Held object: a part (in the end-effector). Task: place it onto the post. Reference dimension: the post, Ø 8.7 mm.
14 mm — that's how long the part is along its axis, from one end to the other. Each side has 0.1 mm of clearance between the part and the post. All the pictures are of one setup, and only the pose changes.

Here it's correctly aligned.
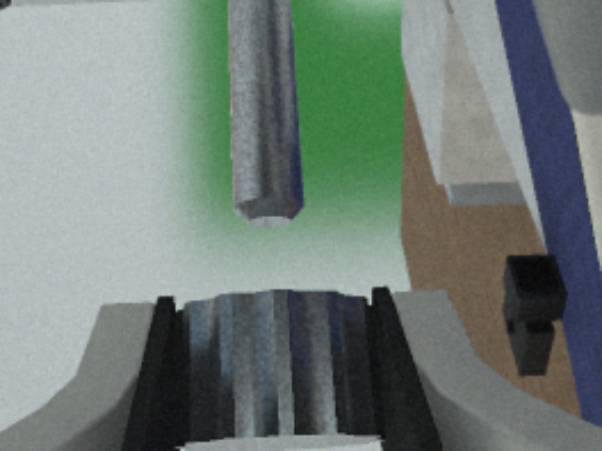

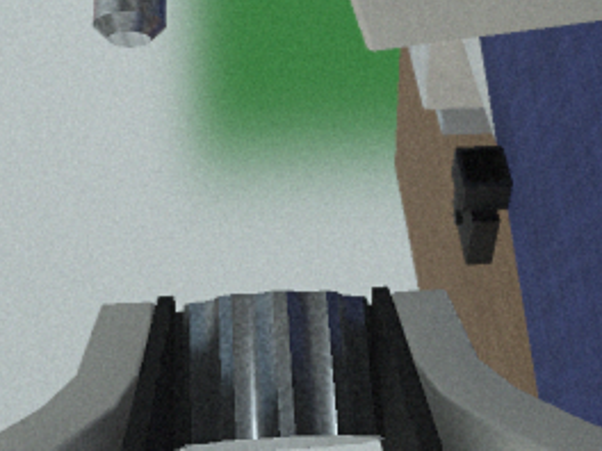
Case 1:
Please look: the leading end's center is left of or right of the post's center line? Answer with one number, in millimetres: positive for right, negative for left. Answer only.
16.7

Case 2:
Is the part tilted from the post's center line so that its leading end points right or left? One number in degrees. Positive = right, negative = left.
-1

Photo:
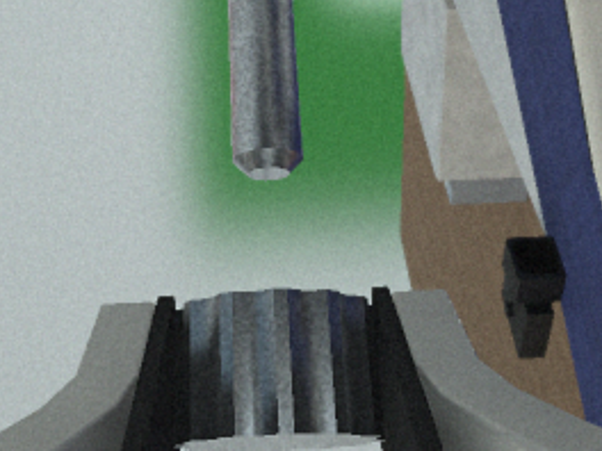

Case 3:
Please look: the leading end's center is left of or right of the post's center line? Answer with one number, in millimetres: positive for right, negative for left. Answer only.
-0.1

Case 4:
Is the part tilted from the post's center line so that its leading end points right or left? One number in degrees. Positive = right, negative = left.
0

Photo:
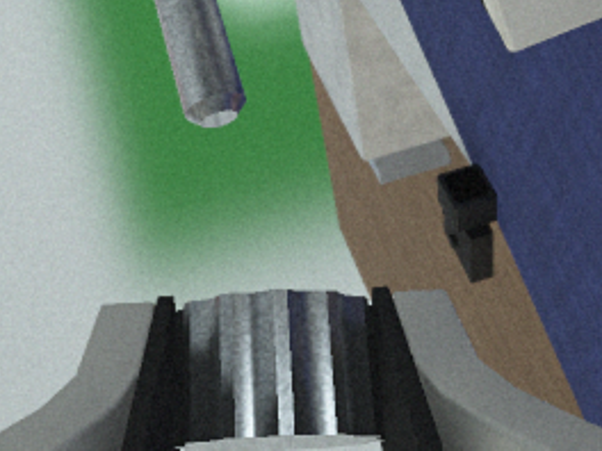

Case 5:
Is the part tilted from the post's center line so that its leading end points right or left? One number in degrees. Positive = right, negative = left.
14

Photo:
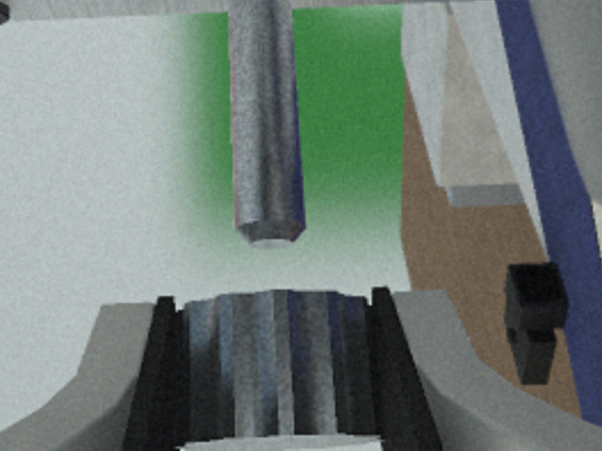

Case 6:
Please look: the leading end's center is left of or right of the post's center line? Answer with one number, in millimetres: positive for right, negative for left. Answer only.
-0.1

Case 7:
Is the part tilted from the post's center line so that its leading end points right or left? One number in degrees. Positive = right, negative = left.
0

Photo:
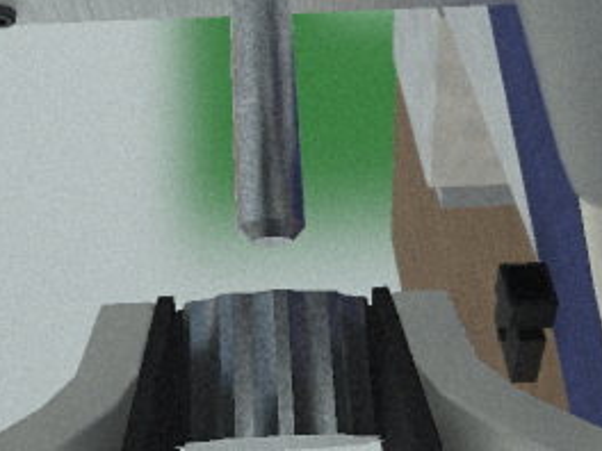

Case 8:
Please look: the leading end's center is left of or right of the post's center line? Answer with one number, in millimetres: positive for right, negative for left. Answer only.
-0.1

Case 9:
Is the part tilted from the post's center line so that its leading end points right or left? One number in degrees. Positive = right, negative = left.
0

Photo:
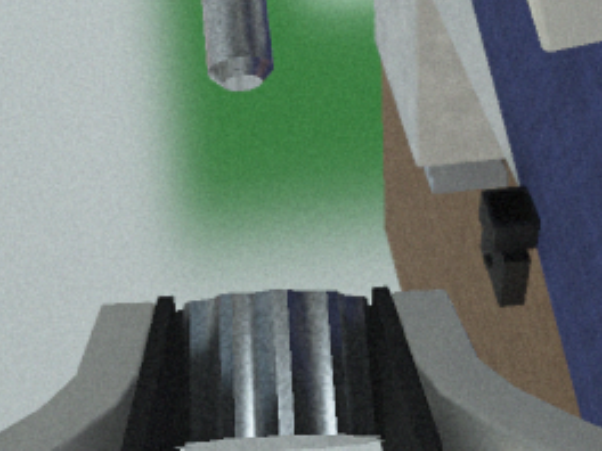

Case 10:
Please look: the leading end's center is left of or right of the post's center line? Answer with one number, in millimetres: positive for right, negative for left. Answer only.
1.1

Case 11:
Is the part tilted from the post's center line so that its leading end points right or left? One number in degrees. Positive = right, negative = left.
3

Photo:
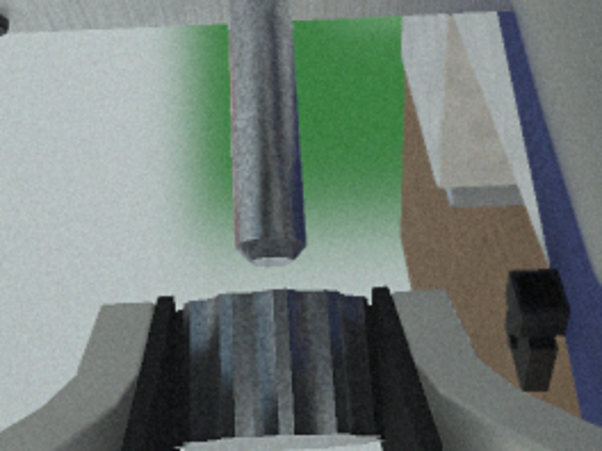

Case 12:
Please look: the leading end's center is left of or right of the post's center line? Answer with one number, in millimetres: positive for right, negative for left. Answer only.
0.0

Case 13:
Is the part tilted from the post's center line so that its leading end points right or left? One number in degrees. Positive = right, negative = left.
0
